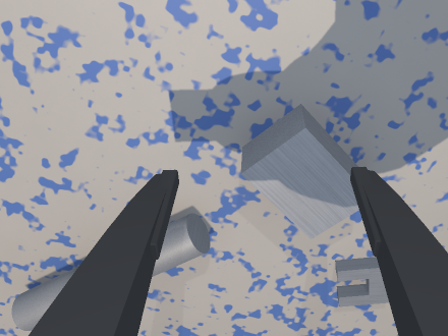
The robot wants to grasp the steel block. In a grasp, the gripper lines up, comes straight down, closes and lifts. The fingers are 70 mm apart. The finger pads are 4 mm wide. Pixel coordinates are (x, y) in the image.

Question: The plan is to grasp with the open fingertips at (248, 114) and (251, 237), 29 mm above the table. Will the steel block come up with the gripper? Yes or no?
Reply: No
